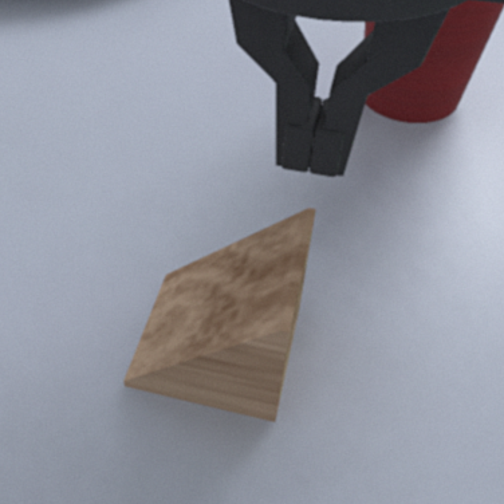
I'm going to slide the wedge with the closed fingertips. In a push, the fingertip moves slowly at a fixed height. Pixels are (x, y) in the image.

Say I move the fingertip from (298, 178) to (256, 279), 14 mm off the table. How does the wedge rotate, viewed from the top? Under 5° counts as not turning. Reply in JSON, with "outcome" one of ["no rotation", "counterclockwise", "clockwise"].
{"outcome": "no rotation"}
